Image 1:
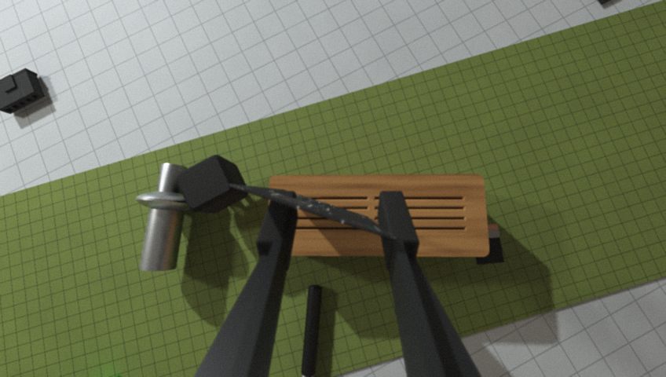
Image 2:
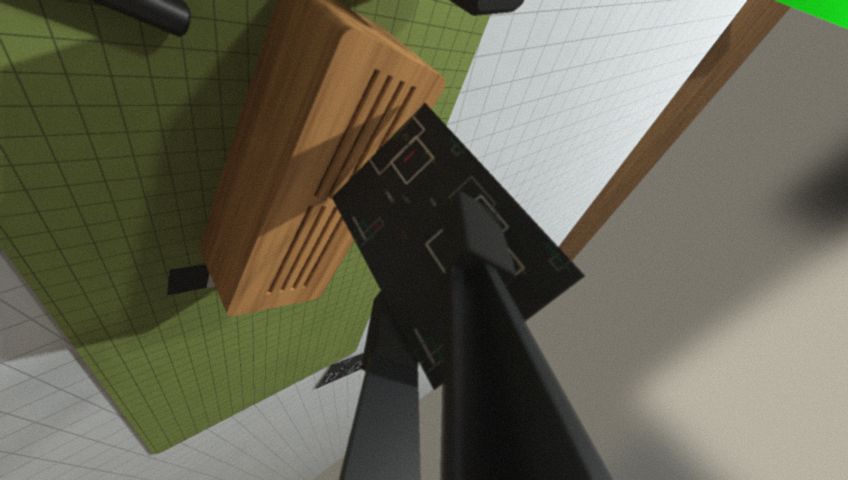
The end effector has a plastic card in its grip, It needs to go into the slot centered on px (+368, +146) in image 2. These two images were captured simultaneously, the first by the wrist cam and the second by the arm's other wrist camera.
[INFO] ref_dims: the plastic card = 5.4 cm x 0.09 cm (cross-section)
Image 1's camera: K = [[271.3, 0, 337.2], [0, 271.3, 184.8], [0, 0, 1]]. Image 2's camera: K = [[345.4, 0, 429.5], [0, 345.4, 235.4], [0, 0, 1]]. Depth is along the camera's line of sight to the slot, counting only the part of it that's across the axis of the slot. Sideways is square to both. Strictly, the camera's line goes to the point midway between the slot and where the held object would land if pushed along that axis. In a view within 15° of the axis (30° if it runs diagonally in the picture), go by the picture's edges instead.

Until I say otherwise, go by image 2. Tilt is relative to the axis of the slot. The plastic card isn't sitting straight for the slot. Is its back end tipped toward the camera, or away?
Toward

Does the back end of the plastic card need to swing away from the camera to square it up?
Yes

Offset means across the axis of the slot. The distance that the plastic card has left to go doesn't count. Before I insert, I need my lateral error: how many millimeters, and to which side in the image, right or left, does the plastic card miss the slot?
0.8 mm, right

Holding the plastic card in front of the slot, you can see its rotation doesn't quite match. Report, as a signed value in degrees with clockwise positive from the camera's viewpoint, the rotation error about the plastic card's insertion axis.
+18 degrees

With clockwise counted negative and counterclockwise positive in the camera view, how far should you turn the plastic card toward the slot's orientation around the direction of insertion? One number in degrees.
+18°

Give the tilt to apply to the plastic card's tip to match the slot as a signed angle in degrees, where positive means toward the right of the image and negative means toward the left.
-5°

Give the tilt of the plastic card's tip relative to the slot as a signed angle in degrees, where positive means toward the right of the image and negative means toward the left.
+5°

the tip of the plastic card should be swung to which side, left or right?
left

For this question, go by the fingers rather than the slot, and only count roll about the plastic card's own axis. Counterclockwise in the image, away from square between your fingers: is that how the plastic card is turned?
No

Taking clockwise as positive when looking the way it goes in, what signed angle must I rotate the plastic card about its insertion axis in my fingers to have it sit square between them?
-18°

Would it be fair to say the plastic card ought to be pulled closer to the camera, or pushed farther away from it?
pulled

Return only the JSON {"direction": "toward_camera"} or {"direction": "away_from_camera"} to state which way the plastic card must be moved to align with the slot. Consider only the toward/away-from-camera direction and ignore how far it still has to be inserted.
{"direction": "toward_camera"}

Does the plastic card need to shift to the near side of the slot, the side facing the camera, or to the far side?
near
